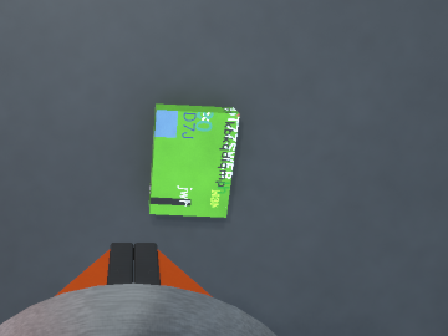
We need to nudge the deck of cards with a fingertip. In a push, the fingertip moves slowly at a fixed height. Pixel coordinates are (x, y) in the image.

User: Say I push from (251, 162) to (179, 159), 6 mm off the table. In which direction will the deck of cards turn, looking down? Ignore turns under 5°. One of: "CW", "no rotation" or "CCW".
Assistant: no rotation
